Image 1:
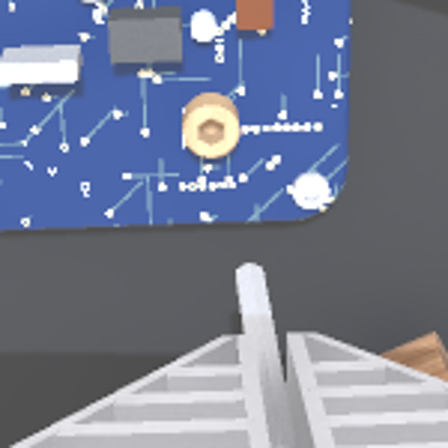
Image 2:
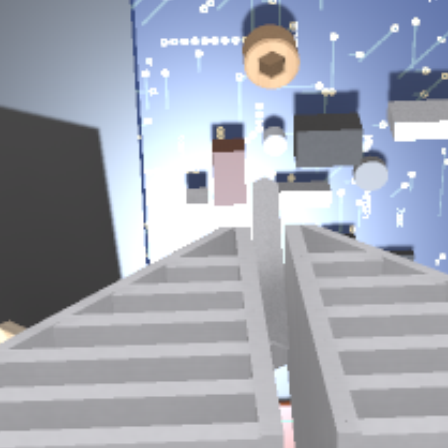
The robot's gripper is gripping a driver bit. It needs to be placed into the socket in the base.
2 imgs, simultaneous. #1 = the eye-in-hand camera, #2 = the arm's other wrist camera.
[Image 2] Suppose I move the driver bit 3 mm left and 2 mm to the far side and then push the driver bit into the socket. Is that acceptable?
Not yet. That move goes the wrong way. Tilt the driver bit's tail end 2° right and 2° to the far side, pivoting on its tip. Shift the driver bit 3 mm right and 2 mm to the far side. Then guide it straight in.
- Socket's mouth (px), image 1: (211, 133)
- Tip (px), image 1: (249, 274)
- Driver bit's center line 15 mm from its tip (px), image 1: (262, 352)
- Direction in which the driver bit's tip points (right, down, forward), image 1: [-0.07, -0.53, 0.84]
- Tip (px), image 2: (264, 188)
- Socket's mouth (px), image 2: (272, 65)
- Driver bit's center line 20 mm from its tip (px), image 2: (269, 285)
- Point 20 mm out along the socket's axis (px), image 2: (282, 132)
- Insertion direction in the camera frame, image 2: [-0.02, -0.50, 0.86]
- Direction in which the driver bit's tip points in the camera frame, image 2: [0.02, -0.47, 0.88]
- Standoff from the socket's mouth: 36 mm
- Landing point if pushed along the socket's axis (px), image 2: (248, 55)
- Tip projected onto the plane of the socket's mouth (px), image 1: (235, 143)
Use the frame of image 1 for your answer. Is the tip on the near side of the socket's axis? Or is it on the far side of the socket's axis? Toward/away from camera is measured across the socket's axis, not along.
Far side
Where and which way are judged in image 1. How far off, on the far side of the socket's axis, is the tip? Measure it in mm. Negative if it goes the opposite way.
+2
